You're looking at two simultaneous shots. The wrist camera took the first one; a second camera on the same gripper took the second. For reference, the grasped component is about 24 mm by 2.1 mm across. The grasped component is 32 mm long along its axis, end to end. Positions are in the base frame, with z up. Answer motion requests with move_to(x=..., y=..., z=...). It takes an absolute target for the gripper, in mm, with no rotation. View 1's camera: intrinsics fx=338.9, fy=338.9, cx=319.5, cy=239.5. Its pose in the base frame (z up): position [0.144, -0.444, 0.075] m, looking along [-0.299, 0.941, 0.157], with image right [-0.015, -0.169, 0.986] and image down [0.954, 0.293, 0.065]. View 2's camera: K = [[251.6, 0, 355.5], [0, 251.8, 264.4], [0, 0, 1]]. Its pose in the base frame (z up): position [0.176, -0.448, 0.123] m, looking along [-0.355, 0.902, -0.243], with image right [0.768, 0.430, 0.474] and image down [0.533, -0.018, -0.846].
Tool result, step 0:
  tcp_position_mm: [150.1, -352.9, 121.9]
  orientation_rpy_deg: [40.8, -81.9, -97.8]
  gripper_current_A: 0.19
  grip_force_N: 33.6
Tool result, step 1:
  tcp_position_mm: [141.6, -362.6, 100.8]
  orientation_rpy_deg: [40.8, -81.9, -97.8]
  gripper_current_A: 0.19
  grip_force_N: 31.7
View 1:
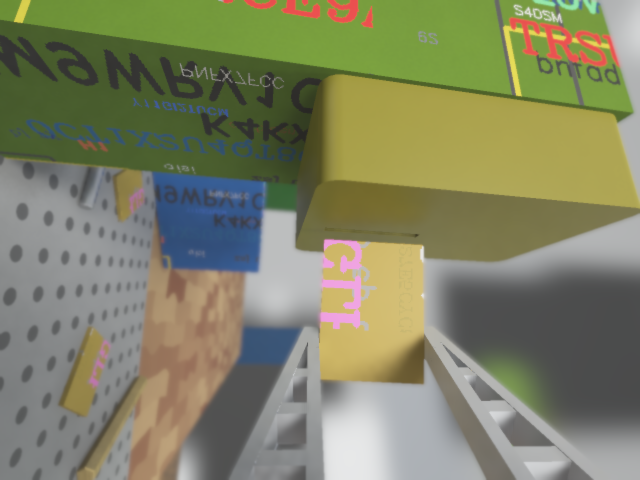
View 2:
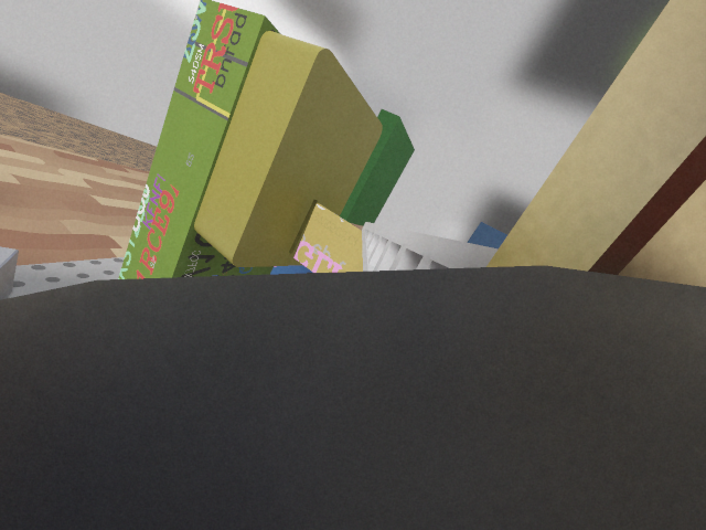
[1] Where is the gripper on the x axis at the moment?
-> 141.6 mm

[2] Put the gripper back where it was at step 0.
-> move_to(x=150.1, y=-352.9, z=121.9)
